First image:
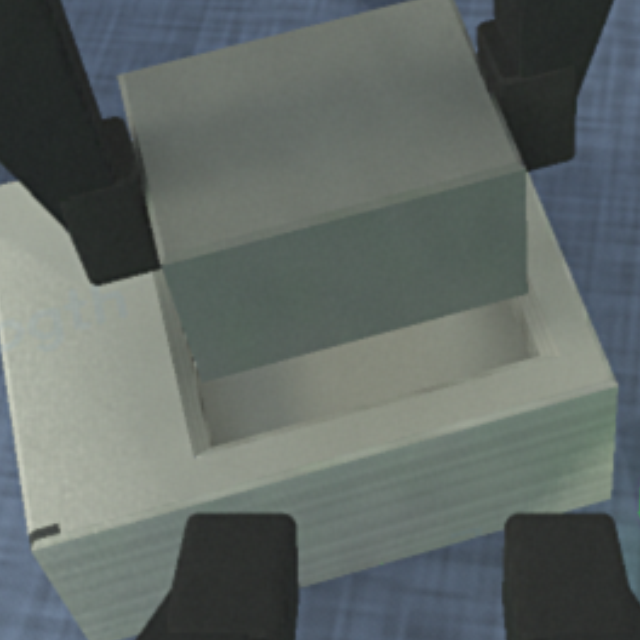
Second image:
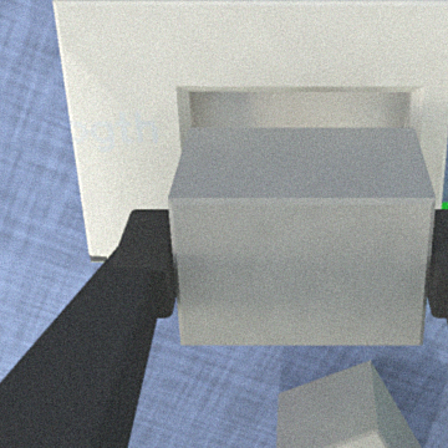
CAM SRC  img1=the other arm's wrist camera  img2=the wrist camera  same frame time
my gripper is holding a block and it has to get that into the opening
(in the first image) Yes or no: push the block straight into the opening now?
Yes. It's lined up and straight, so slide it straight in.
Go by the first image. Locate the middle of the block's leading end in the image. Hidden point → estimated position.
(338, 249)
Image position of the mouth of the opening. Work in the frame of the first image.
(344, 294)
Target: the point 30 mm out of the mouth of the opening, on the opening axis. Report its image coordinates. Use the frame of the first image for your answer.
(313, 139)
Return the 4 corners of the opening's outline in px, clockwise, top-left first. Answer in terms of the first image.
(162, 245), (467, 164), (539, 347), (207, 439)
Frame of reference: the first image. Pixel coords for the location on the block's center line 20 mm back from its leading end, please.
(317, 141)
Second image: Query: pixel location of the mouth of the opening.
(300, 168)
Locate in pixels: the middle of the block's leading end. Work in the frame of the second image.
(301, 194)
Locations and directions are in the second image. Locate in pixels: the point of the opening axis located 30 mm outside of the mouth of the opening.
(299, 262)
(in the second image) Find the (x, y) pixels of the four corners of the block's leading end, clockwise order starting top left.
(193, 129), (409, 129), (401, 254), (202, 254)
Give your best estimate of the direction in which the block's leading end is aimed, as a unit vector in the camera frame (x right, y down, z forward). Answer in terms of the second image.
[0.00, -0.43, 0.90]
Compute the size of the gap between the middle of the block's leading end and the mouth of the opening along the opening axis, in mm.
9.5 mm
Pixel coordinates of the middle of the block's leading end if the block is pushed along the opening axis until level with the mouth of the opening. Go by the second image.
(302, 168)
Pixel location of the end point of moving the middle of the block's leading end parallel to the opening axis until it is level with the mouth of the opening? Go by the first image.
(347, 294)
